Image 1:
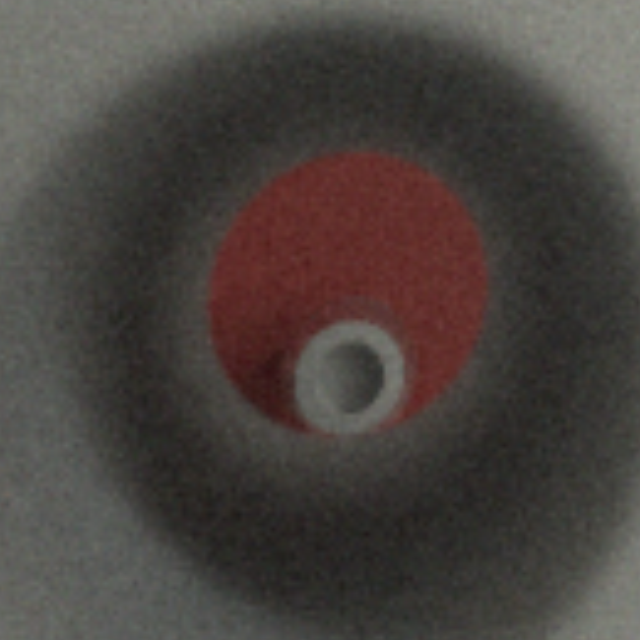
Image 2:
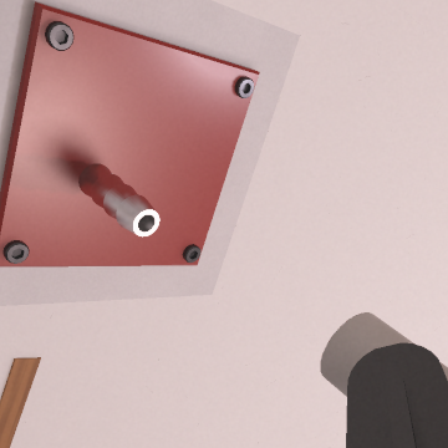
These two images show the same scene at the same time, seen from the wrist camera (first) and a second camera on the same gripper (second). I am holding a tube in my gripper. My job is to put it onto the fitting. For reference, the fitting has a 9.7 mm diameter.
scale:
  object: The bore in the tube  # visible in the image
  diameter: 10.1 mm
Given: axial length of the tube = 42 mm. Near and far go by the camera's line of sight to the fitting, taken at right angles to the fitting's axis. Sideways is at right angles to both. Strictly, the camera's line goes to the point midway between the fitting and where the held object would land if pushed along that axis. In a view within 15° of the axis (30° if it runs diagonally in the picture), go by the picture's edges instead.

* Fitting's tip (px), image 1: (349, 377)
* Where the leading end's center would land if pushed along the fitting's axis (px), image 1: (356, 270)
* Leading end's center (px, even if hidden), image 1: (350, 291)
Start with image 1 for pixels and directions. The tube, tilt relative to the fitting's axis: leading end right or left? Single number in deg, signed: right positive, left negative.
0
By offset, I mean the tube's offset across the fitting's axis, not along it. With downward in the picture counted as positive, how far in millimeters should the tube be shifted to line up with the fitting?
+7 mm
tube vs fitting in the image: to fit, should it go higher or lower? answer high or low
low
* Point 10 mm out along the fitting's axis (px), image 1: (348, 388)
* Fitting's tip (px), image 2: (146, 223)
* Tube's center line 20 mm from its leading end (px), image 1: (345, 309)
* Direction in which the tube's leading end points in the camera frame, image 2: [-0.65, -0.50, 0.58]
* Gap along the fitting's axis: 65 mm
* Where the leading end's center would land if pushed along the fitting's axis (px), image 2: (168, 205)
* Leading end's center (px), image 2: (348, 345)
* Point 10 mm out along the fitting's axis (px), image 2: (167, 241)
